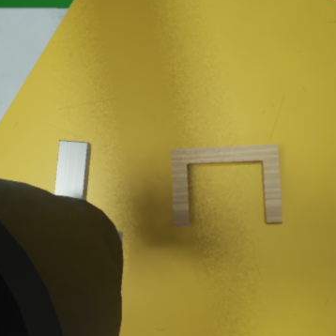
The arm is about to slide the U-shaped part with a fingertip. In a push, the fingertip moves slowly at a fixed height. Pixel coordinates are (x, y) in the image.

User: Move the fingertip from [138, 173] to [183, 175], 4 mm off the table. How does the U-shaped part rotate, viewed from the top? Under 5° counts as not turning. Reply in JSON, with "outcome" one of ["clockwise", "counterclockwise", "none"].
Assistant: {"outcome": "none"}
